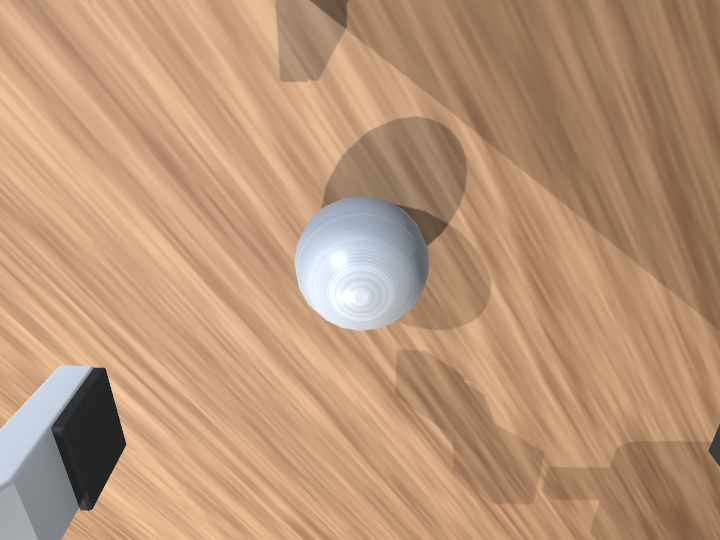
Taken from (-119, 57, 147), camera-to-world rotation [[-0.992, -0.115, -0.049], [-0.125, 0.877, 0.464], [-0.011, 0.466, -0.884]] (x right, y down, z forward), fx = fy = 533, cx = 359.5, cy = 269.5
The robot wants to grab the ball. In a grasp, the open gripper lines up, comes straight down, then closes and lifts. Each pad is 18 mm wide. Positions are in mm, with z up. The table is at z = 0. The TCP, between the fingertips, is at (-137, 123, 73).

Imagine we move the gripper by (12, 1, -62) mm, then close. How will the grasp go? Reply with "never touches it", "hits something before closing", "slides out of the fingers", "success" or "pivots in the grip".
success

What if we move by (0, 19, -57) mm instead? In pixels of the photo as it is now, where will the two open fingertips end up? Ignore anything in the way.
(203, 320) and (578, 324)

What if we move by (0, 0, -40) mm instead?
(184, 295) and (626, 299)

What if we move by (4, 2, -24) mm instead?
(145, 336) and (640, 341)
